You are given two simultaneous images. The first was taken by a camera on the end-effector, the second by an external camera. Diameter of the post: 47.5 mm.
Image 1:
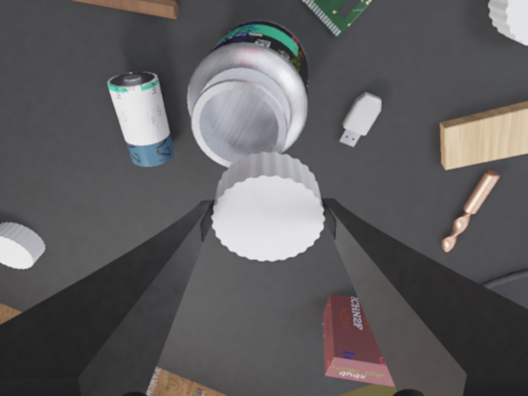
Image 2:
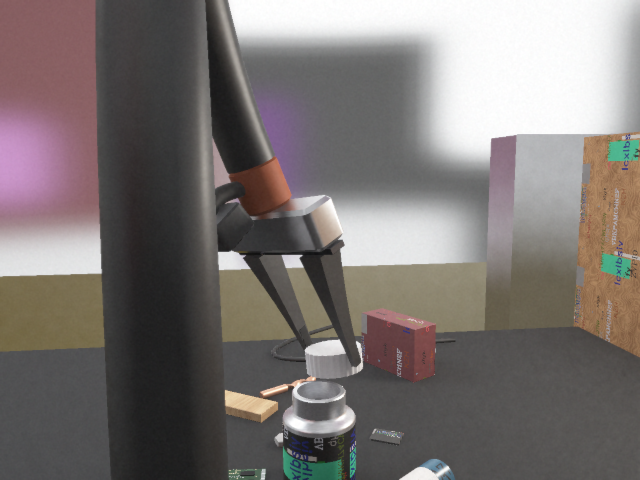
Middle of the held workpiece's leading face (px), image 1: [267, 196]
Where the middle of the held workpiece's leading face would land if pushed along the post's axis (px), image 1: [268, 189]
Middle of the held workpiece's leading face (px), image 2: [335, 369]
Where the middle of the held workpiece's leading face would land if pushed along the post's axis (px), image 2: [335, 375]
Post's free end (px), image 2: [318, 390]
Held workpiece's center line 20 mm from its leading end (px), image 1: [268, 221]
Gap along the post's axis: 6.0 mm
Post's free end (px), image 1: [238, 129]
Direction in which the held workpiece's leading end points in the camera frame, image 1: [0.00, -0.60, 0.80]
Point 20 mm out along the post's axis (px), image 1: [230, 150]

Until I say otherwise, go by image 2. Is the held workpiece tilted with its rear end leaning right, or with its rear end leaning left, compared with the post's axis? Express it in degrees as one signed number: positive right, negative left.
-6

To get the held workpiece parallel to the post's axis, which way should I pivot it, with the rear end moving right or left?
Right
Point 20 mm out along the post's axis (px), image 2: [318, 368]

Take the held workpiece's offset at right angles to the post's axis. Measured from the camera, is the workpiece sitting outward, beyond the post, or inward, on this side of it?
Outward

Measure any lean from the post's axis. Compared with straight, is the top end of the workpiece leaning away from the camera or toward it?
Away
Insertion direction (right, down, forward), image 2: [0.01, 0.99, 0.13]
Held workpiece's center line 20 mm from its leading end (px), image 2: [332, 348]
